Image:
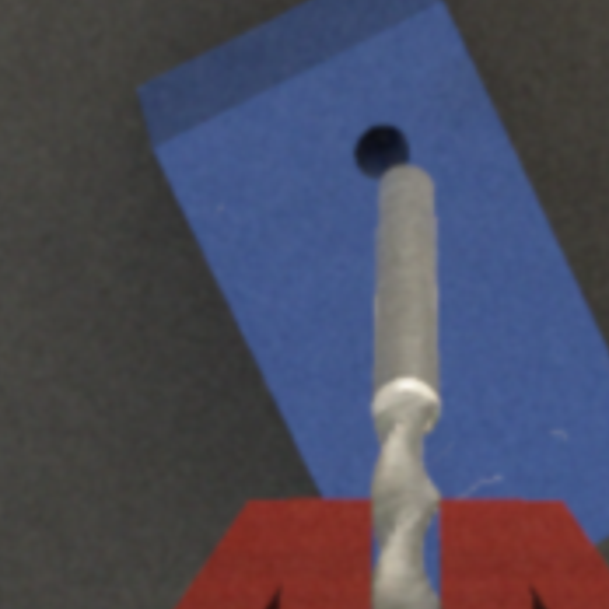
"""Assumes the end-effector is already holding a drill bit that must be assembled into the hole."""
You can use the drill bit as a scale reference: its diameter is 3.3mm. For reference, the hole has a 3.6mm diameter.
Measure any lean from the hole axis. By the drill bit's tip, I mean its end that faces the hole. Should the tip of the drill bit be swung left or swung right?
It should be swung left.

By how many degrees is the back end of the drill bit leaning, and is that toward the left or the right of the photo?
10°, toward the left.

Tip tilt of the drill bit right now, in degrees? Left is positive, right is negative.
-10°

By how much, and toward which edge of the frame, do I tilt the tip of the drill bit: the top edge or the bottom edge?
11° toward the bottom edge

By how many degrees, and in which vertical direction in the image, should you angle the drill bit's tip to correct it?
11° down

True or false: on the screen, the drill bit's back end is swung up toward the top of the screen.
False
